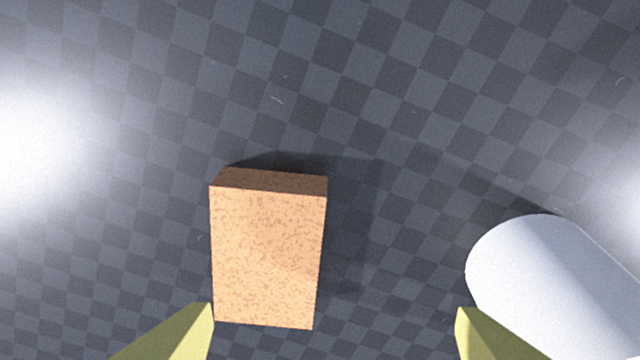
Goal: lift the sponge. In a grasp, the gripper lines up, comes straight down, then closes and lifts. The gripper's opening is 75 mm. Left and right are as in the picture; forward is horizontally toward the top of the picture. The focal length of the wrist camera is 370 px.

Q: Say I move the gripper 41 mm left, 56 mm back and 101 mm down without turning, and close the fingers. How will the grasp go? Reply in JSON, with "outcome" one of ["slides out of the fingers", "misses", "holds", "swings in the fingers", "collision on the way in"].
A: {"outcome": "holds"}
